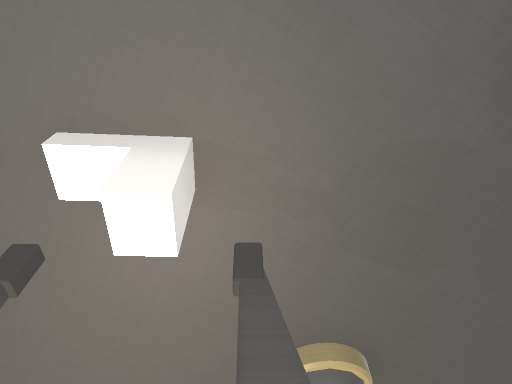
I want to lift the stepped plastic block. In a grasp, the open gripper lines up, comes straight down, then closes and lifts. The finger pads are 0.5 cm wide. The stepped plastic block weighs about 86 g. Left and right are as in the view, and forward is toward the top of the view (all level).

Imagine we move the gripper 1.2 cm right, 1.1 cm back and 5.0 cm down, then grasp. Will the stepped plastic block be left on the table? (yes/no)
yes

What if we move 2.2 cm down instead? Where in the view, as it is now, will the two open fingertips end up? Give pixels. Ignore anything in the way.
(71, 214) and (236, 214)
